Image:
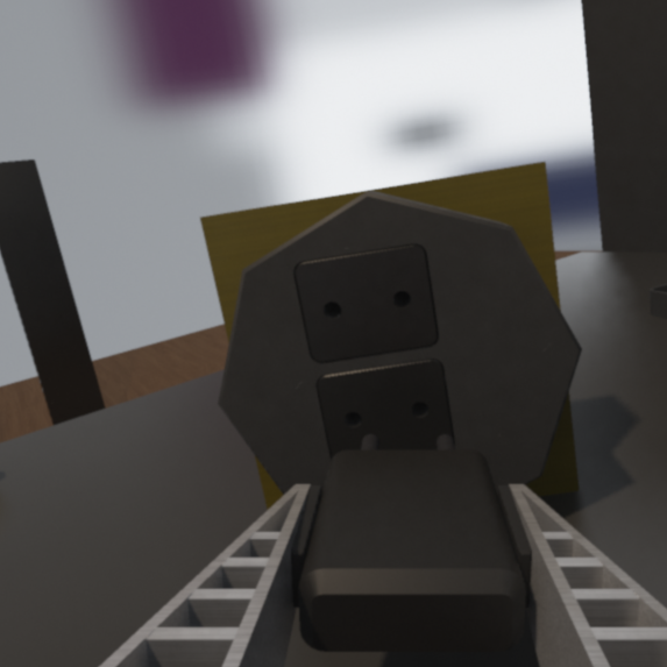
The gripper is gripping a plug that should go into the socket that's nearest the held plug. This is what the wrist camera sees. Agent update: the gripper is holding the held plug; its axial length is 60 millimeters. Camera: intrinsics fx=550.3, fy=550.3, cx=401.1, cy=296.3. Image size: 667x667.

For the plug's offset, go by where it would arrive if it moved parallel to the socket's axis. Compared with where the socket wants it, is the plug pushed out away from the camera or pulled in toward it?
Pushed out
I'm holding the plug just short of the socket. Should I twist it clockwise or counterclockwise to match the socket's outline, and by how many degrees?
Counterclockwise, 9 degrees.
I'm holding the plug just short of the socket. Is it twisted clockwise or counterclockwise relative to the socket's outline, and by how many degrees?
Clockwise, 9 degrees.
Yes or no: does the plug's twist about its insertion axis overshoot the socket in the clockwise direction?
Yes
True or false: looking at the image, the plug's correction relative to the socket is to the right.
False
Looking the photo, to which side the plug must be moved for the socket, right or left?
Left
